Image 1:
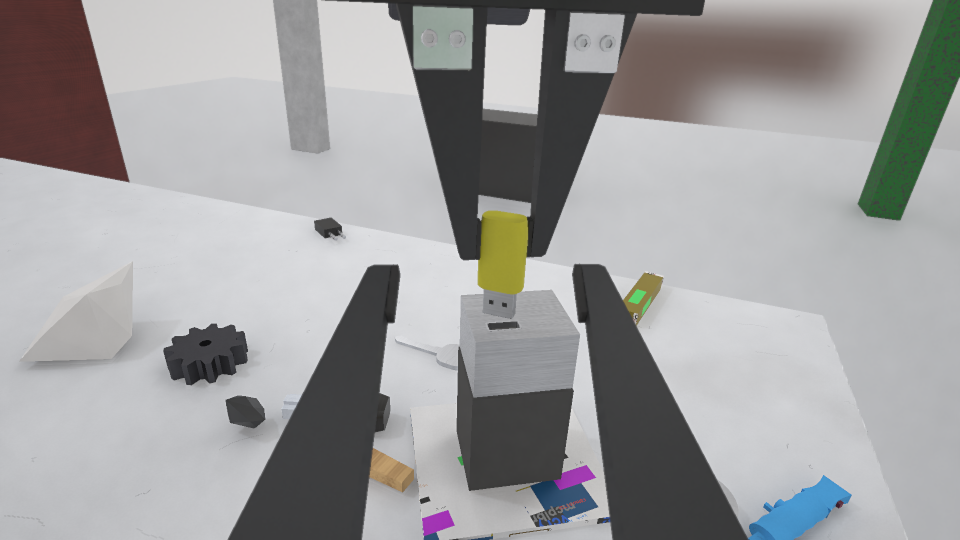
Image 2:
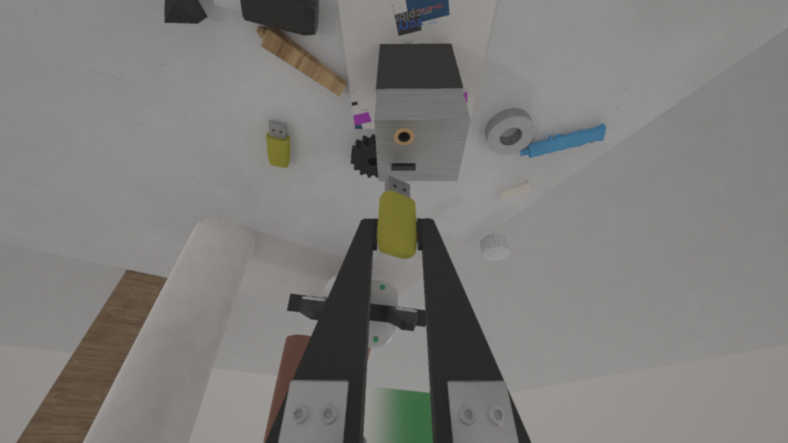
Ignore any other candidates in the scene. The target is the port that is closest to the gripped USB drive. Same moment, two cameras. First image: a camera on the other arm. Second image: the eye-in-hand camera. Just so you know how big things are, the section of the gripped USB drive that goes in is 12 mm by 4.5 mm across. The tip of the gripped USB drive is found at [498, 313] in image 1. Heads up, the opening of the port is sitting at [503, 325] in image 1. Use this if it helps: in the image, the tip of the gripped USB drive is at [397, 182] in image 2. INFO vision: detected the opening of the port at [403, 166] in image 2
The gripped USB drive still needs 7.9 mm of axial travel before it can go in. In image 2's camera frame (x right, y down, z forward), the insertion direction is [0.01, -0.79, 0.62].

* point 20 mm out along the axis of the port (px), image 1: [506, 281]
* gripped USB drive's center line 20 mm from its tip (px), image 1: [501, 267]
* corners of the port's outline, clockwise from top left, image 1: [486, 323], [517, 321], [520, 328], [489, 330]
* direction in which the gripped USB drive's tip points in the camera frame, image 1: [-0.03, 0.89, 0.45]
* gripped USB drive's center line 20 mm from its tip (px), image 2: [397, 213]
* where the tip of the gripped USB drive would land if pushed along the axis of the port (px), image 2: [397, 171]
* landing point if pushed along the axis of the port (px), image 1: [497, 330]
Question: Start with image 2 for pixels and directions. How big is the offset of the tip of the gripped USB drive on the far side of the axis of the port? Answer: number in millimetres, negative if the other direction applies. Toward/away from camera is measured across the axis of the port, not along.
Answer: 3.2
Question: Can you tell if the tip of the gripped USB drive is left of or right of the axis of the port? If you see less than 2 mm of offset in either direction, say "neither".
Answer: left
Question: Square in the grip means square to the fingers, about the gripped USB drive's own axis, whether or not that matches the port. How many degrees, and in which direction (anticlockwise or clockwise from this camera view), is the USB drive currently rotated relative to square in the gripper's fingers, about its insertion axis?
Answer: 30.0°, clockwise
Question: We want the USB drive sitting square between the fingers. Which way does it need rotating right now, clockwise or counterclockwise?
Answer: It needs rotating counterclockwise, by 30.0°.
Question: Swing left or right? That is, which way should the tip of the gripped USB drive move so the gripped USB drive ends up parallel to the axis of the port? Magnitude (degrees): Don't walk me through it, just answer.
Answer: 0.2° left
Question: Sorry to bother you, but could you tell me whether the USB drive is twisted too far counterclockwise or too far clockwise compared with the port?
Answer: Clockwise
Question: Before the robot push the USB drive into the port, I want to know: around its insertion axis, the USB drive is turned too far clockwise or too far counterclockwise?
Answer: Too far clockwise
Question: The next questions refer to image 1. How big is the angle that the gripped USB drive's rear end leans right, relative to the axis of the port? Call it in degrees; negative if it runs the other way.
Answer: -0.1
